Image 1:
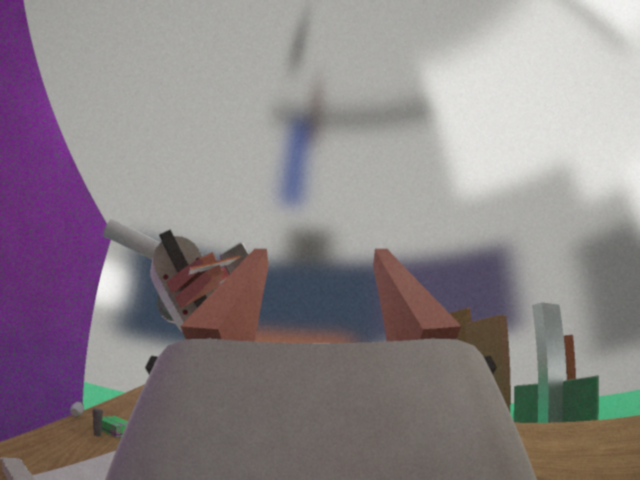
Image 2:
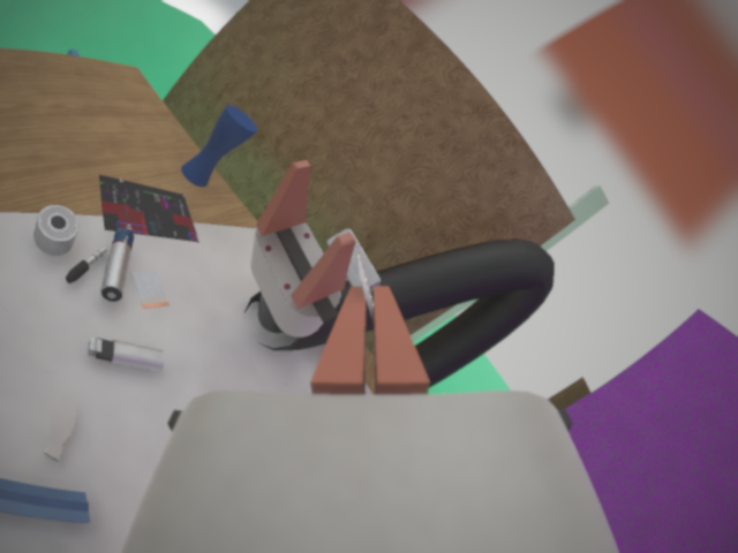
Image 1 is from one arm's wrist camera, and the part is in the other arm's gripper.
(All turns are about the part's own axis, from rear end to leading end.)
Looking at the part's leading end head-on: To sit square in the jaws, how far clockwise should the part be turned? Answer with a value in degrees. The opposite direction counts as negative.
-14
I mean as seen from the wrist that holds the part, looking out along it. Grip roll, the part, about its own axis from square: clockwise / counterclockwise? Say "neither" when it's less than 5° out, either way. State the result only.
counterclockwise
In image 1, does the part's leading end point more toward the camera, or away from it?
toward
